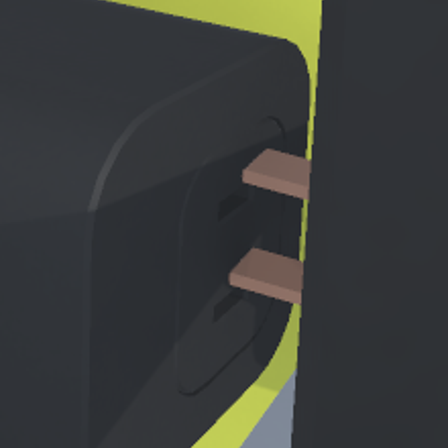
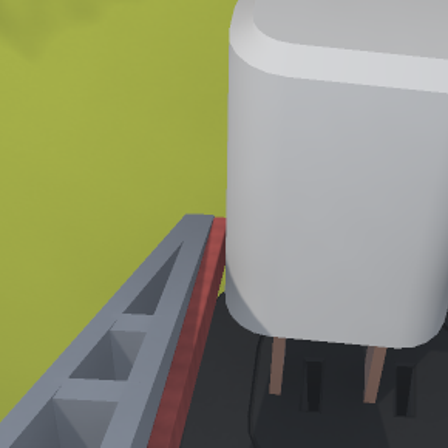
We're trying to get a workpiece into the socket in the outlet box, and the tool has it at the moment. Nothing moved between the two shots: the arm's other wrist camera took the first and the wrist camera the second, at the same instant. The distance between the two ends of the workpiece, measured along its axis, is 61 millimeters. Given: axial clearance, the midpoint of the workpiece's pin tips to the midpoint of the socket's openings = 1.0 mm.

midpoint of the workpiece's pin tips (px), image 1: [245, 215]
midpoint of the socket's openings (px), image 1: [234, 253]
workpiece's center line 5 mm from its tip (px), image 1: [287, 226]
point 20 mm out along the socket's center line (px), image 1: [397, 298]
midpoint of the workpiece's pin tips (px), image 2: [323, 379]
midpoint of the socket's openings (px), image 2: [358, 386]
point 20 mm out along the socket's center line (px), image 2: [362, 311]
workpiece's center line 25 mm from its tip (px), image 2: [340, 262]
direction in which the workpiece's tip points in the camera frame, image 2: [-0.10, 0.77, 0.63]
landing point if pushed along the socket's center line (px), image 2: [323, 382]
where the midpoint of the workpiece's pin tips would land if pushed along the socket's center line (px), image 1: [237, 213]
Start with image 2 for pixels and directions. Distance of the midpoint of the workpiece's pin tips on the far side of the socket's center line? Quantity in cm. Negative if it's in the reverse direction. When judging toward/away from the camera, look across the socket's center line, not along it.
0.1
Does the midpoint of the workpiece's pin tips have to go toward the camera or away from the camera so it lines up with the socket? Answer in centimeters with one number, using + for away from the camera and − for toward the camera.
-0.1
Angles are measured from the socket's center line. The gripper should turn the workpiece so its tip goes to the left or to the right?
So the tip goes to the right.
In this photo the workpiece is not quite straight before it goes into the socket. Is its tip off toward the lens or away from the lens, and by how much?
Toward the lens, 6°
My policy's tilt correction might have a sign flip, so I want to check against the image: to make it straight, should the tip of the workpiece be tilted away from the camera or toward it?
The tip should be tilted away from the camera.
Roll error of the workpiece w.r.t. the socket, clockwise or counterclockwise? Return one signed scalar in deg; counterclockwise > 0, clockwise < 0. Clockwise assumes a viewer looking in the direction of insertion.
0
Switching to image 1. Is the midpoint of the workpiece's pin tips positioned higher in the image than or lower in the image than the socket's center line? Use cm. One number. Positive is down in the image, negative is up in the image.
-0.4
